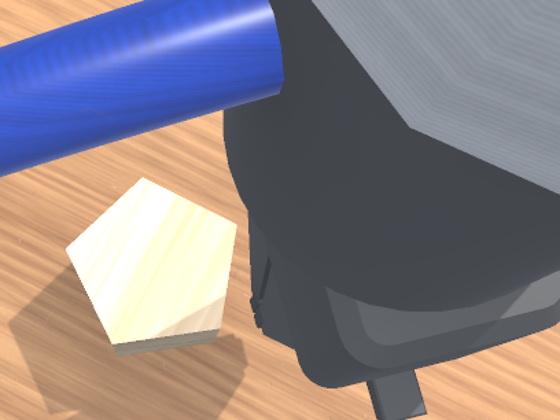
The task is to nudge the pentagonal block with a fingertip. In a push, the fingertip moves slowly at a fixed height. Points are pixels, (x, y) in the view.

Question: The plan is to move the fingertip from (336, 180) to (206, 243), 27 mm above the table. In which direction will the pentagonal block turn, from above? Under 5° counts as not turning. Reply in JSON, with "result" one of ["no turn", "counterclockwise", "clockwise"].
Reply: {"result": "no turn"}
